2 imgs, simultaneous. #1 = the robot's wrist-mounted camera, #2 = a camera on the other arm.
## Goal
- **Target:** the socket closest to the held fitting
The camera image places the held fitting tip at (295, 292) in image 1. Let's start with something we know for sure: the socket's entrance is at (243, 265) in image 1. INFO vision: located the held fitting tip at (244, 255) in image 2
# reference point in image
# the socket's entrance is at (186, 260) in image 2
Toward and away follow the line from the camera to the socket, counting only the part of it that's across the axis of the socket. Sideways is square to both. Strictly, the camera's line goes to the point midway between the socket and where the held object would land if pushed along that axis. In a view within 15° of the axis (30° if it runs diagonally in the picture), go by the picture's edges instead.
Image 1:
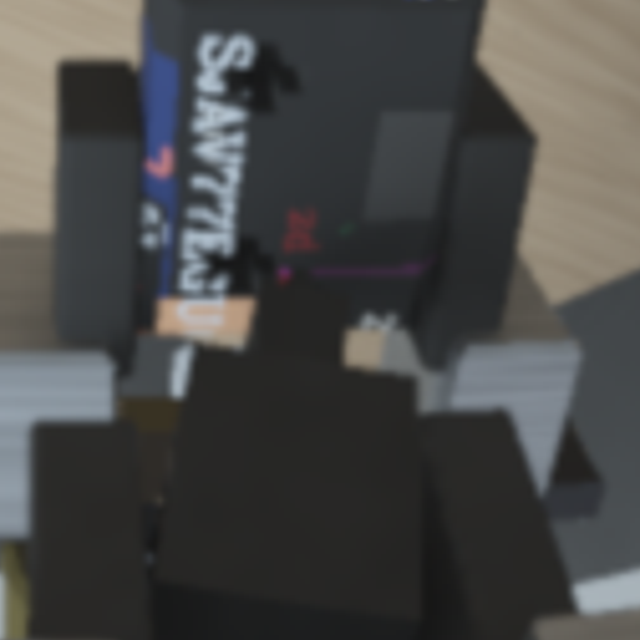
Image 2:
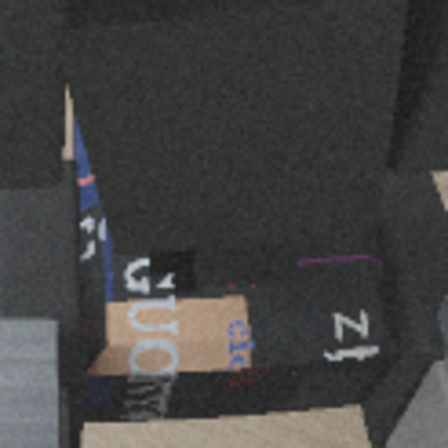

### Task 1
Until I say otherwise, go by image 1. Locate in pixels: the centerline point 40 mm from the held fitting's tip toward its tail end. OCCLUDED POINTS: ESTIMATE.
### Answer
(267, 623)
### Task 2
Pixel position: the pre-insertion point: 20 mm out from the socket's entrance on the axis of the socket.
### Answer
(269, 407)
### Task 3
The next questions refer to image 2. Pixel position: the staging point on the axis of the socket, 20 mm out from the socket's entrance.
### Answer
(215, 139)
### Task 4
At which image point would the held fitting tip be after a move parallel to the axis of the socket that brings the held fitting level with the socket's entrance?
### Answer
(239, 269)
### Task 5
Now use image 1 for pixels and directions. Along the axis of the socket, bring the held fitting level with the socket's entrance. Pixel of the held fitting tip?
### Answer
(291, 275)
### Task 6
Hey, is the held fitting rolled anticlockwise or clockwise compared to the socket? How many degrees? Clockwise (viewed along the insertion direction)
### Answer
Clockwise, 3.4 degrees
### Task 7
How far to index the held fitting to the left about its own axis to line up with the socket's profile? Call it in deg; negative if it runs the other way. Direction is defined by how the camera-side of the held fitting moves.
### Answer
3.4
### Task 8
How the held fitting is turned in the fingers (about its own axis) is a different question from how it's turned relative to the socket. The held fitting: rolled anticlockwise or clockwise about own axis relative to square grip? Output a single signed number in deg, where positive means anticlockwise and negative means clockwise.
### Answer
-3.3
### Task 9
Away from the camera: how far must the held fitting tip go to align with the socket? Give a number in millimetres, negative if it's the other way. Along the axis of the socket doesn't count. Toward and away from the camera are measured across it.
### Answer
-3
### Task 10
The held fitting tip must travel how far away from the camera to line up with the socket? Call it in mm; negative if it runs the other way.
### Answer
-3
